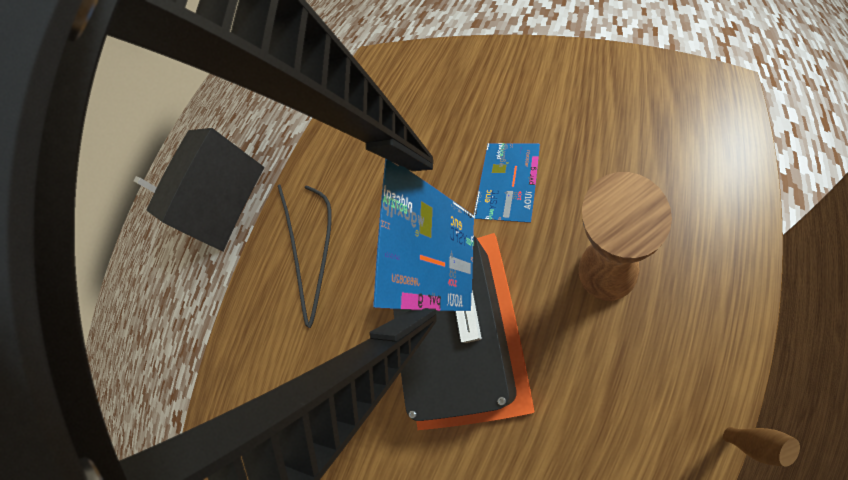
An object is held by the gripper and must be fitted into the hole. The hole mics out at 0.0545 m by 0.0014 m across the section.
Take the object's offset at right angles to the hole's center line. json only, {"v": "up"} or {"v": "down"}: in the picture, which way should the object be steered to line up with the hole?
{"v": "down"}

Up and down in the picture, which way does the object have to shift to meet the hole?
Down

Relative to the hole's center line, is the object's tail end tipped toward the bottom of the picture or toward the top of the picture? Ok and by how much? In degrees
10° down

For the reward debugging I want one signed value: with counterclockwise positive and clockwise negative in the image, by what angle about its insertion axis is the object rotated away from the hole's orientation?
-17°

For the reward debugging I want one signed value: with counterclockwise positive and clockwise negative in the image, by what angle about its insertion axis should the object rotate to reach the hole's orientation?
17°
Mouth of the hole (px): (461, 294)
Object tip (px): (472, 262)
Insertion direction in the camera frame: [0.37, 0.36, 0.86]
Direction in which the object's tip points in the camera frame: [0.47, 0.18, 0.86]
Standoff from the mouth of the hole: 47.8 mm
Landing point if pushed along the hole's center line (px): (490, 284)
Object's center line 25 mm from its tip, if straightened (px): (458, 246)
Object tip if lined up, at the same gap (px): (437, 275)
